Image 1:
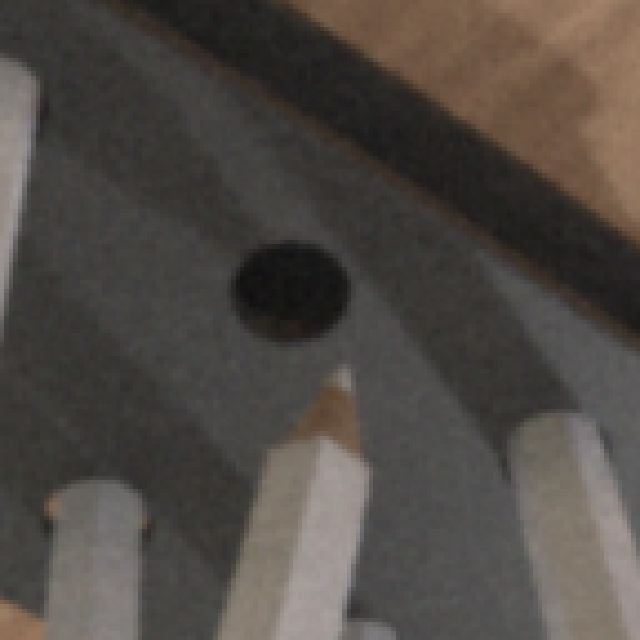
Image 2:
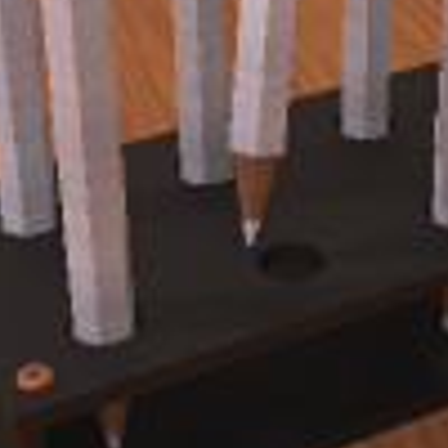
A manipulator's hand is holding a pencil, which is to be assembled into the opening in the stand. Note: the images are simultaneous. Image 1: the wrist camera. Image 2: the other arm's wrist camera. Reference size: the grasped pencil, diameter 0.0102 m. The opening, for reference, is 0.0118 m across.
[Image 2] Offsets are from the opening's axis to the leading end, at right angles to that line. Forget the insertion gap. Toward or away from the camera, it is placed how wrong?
Too much toward the camera

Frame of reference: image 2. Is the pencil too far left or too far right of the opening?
left

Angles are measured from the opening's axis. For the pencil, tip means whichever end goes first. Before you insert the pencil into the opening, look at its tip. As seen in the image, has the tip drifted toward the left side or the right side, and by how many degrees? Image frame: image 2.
The left side, 5 degrees

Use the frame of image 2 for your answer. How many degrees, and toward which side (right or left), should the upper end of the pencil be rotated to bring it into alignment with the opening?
5° to the left

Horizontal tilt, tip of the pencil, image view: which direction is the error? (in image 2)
Left

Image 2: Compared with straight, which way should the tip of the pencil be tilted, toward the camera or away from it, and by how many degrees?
Away from the camera, 10°
